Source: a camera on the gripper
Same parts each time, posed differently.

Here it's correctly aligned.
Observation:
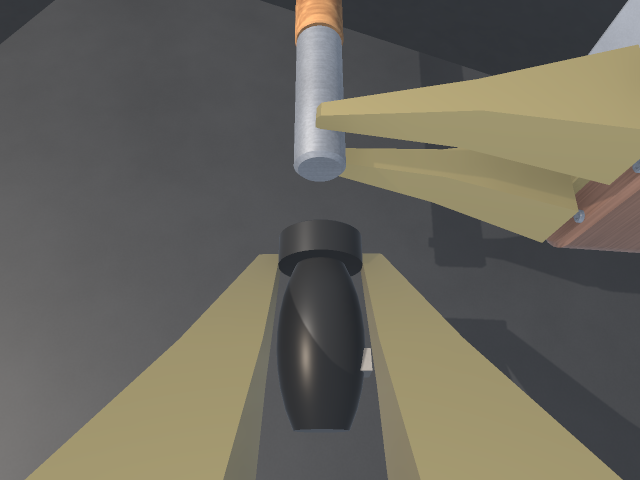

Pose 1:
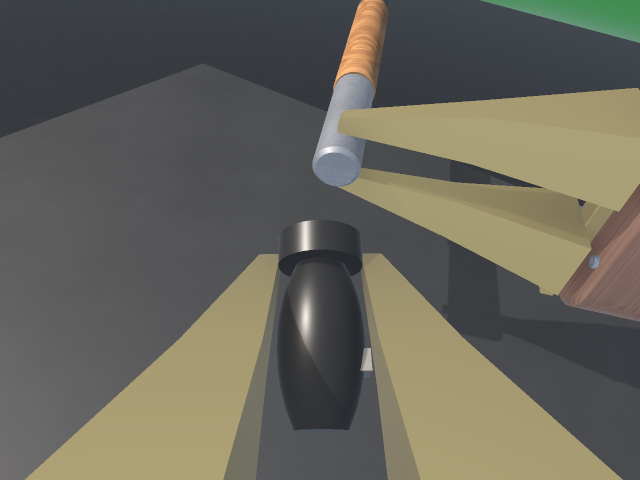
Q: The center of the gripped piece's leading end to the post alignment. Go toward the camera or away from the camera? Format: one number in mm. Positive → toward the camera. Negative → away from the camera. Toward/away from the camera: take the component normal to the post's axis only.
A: 2.1

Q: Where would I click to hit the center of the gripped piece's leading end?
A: (320, 238)

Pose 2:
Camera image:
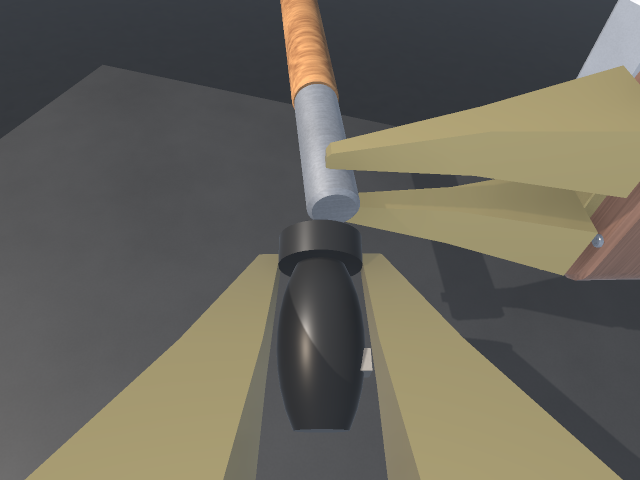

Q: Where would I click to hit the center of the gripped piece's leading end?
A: (320, 238)
